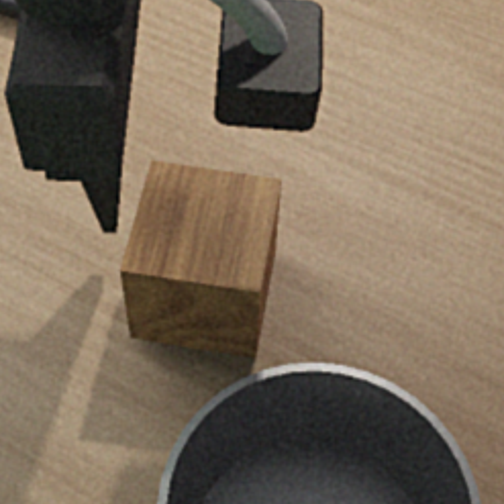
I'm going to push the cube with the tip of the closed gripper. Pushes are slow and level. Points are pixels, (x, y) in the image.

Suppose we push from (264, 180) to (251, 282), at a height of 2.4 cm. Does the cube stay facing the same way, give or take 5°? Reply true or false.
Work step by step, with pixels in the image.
In the image, it goes mostly down.
The center of mass is at (204, 260). Projected to the push's height, it's at (204, 268).
The push's line passes right of the center of mass.
Pushing down, right of the center of mass, turns it clockwise.
Answer: false
